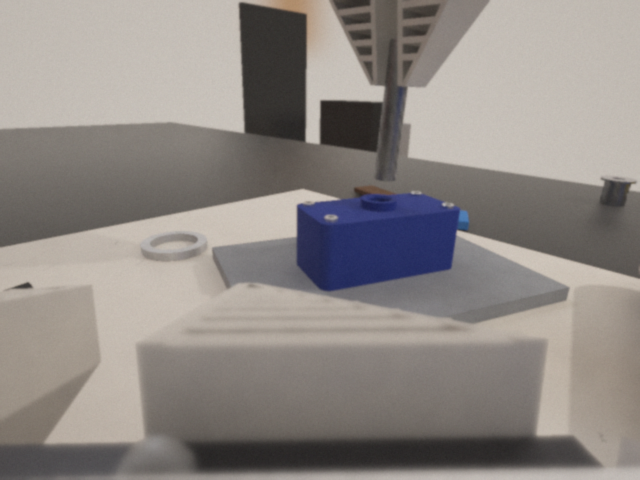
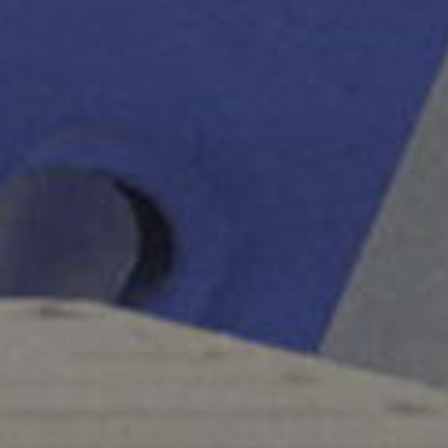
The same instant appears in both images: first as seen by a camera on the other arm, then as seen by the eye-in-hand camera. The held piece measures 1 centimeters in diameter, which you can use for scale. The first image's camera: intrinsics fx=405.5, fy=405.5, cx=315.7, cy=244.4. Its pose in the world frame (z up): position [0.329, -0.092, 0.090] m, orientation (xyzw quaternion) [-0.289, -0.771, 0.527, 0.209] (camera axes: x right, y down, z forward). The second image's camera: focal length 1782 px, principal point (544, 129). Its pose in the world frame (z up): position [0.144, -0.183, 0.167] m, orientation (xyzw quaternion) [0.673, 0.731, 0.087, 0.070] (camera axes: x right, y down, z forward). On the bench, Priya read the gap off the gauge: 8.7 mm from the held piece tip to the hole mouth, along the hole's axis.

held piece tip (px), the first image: (384, 178)
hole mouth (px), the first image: (378, 198)
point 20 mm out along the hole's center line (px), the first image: (382, 155)
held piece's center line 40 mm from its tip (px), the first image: (396, 87)
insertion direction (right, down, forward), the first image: [-0.02, 0.93, 0.36]
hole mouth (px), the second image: (99, 253)
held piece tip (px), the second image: (63, 236)
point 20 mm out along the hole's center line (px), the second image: (24, 347)
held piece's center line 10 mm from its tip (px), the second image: (31, 281)
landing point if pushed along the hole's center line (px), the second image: (93, 202)
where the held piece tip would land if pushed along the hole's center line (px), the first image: (383, 196)

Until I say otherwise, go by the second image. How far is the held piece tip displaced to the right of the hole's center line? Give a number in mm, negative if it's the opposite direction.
-0.2

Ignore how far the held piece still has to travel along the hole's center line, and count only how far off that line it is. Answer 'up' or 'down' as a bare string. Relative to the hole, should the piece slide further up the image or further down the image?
down

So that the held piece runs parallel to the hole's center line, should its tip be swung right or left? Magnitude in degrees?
right, 3.1 degrees

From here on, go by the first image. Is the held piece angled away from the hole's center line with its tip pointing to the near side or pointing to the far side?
far side
